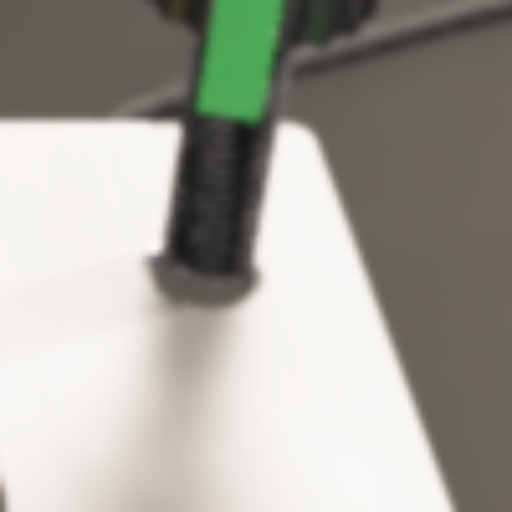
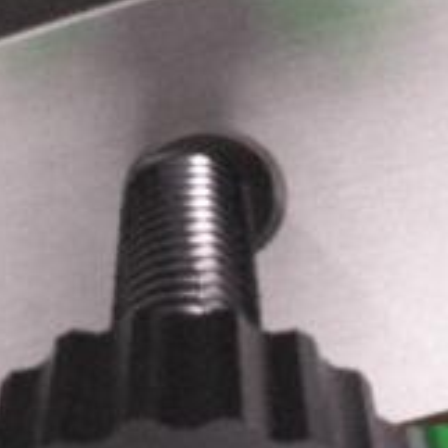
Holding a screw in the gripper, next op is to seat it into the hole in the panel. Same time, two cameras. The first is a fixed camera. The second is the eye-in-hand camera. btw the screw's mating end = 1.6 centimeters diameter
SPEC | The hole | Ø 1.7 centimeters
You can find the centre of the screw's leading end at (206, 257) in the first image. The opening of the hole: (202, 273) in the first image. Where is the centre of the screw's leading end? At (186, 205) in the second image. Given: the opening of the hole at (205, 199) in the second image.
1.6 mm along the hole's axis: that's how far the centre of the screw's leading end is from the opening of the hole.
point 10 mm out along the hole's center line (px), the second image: (206, 241)
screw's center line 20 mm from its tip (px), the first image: (224, 154)
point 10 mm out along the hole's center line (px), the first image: (211, 222)
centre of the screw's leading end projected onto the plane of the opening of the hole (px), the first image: (205, 265)
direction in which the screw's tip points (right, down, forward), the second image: [0.02, -0.58, 0.82]
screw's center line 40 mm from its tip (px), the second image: (185, 408)
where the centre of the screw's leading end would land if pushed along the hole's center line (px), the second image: (186, 198)
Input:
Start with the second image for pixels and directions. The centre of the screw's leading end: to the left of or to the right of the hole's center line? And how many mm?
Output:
left, 2.3 mm
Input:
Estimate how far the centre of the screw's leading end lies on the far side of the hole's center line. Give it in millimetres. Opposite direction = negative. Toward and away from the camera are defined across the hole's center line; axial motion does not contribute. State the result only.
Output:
-0.2
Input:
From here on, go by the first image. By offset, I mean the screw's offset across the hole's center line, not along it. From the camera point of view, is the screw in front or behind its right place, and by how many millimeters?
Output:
Behind, 2.3 mm
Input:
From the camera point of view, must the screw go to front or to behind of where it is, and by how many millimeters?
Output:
To front, 2.3 mm
